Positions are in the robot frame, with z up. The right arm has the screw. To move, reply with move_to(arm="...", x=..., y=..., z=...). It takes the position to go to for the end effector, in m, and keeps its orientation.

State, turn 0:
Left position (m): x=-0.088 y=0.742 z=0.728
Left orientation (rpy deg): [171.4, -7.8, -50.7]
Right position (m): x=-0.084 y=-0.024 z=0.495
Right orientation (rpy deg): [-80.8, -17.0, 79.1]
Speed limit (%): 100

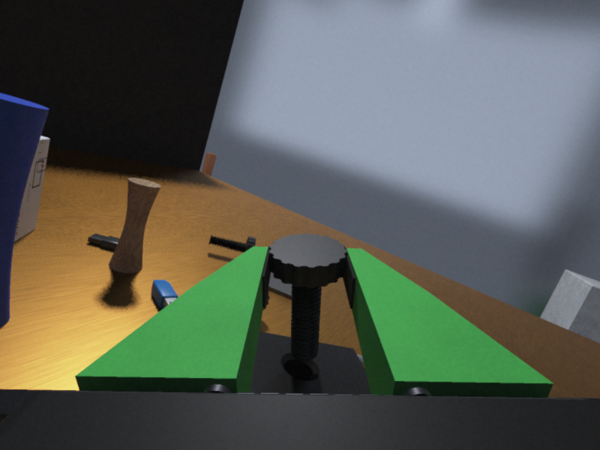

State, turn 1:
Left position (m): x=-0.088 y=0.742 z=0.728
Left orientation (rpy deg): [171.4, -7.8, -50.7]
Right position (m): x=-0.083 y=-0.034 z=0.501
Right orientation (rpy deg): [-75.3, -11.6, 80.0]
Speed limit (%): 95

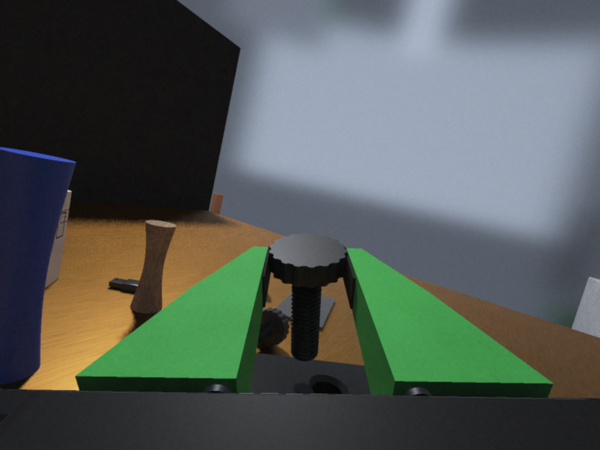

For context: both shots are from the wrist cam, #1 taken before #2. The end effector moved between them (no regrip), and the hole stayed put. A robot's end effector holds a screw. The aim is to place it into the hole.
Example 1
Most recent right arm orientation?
[-75.3, -11.6, 80.0]
